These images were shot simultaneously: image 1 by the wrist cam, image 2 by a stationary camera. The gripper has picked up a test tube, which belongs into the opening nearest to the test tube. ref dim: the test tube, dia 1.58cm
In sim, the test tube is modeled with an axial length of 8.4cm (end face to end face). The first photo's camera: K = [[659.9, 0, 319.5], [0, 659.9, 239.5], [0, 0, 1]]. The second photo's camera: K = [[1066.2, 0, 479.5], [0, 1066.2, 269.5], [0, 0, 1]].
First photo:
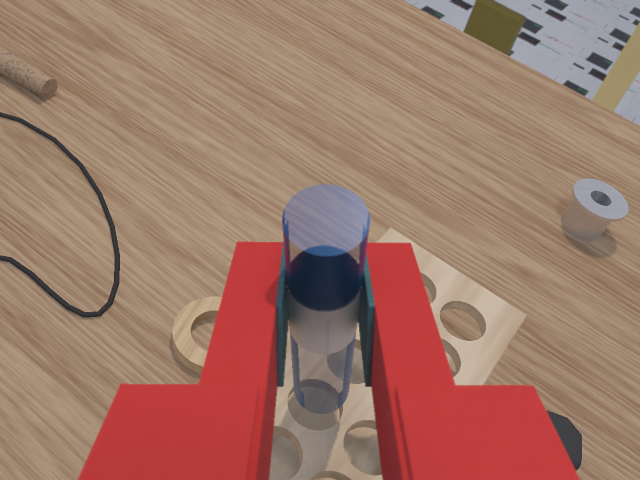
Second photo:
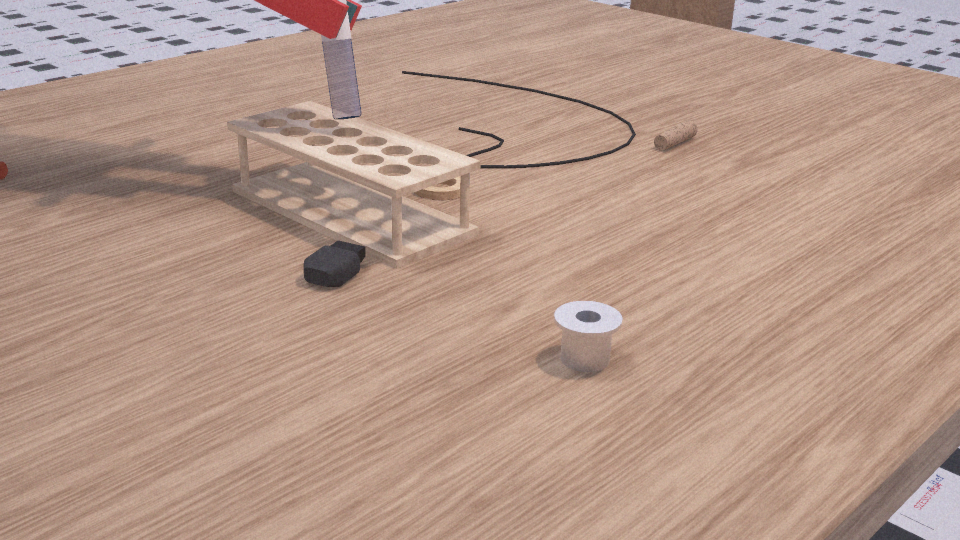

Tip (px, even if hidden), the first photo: [321, 388]
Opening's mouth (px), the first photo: [315, 403]
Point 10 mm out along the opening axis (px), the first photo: [322, 386]
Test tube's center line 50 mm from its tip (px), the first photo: [323, 306]
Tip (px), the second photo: [347, 117]
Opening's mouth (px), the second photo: [347, 132]
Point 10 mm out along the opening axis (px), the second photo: [346, 115]
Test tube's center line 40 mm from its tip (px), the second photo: [337, 43]
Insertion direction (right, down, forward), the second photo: [-0.02, 0.90, 0.44]
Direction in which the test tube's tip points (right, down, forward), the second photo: [0.11, 0.97, 0.24]
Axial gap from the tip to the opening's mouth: 8.5 mm
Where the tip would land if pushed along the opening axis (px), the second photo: [348, 132]
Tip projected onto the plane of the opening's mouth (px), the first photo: [315, 402]

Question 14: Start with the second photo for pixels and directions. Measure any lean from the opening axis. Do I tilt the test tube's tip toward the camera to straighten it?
No.

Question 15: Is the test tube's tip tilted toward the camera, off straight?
Yes.
